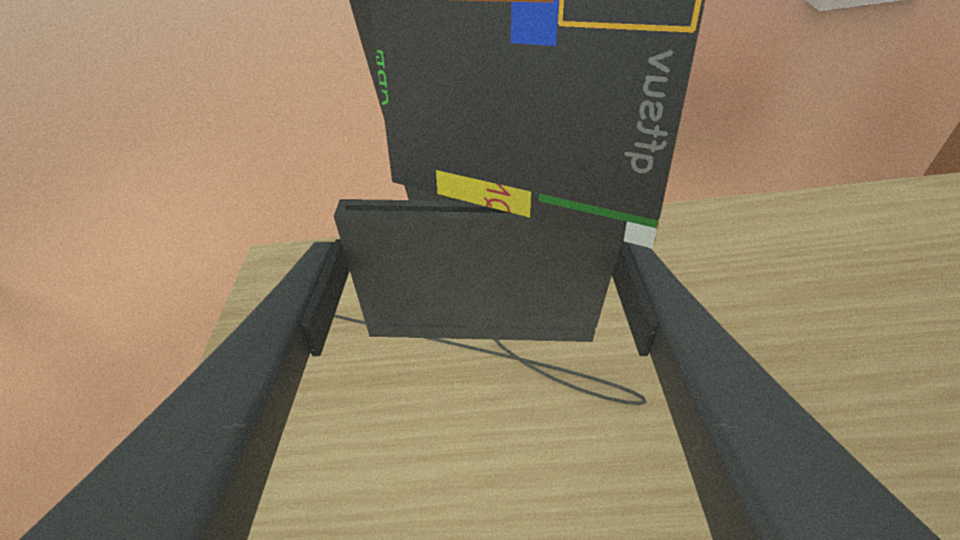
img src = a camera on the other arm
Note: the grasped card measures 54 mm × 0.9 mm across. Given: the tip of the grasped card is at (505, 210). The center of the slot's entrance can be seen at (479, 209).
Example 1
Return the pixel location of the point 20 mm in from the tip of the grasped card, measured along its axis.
(506, 98)
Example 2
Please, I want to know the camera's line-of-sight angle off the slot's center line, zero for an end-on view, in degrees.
50.4
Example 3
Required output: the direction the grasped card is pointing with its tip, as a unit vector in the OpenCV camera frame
[0.02, 0.84, 0.54]
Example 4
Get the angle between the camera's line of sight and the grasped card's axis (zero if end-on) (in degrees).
64.1
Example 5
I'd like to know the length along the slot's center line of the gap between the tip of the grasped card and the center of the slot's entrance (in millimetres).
5.5
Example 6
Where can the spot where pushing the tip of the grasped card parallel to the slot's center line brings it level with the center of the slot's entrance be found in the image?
(504, 232)
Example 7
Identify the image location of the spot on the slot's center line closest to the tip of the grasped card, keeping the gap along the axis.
(479, 187)
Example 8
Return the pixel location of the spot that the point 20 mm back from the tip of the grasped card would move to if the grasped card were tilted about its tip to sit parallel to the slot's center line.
(509, 109)
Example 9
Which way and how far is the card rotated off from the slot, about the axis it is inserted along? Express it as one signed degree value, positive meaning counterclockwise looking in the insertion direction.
-30.2°
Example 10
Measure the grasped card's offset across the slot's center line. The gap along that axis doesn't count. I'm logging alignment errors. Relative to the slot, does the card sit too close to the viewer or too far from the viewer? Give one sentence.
It sits too close to the viewer.
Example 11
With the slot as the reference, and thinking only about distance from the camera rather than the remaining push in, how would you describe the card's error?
Closer to the camera than the target
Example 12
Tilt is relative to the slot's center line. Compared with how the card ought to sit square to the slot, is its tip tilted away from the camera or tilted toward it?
Toward it
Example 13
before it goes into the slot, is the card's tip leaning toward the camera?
yes
